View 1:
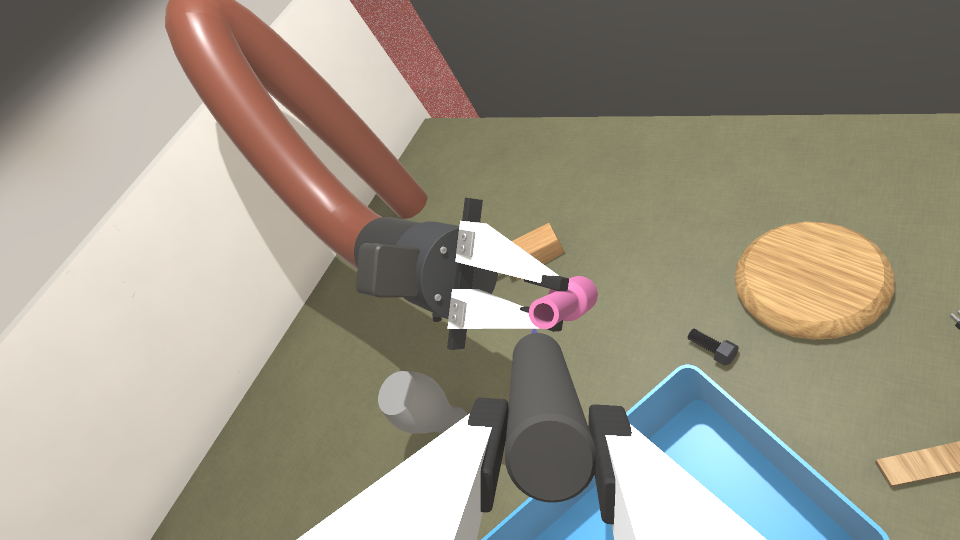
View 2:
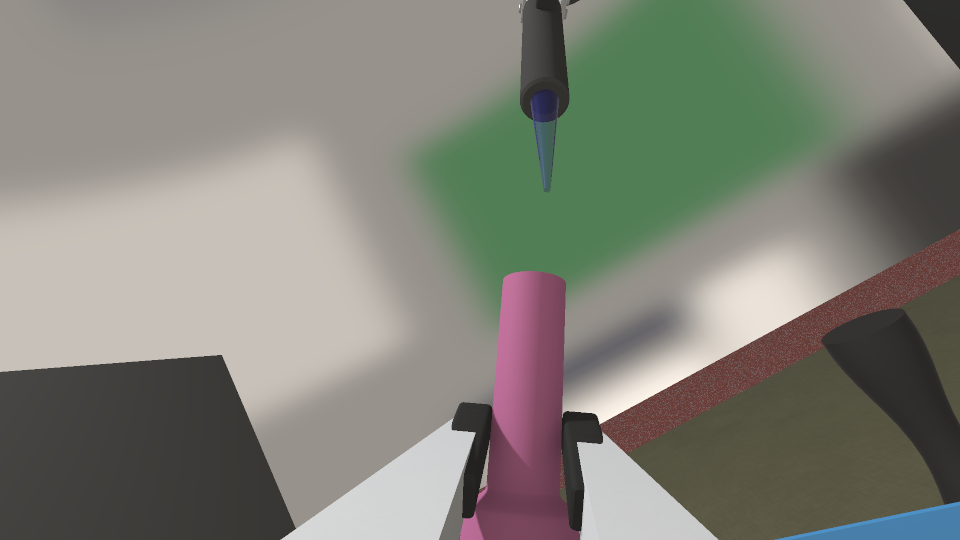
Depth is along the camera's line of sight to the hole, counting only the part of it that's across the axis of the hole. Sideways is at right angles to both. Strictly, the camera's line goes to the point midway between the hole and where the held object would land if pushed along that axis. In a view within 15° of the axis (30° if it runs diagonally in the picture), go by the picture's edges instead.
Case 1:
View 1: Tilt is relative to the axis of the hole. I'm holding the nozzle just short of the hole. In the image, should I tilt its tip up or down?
Down

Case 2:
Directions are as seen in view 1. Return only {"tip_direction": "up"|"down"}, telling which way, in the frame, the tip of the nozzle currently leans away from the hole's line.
{"tip_direction": "up"}

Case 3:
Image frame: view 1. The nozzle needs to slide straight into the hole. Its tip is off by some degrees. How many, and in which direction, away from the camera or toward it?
16 degrees, away from the camera.

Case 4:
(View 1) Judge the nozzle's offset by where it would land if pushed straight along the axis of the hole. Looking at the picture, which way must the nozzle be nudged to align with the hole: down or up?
Up

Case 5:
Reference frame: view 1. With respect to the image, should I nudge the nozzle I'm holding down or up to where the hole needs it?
up

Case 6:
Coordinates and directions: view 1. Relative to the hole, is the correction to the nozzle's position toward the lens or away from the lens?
Away from the lens

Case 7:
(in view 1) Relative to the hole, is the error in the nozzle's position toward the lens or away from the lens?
Toward the lens

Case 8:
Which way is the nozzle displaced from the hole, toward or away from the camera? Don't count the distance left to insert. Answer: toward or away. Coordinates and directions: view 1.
toward
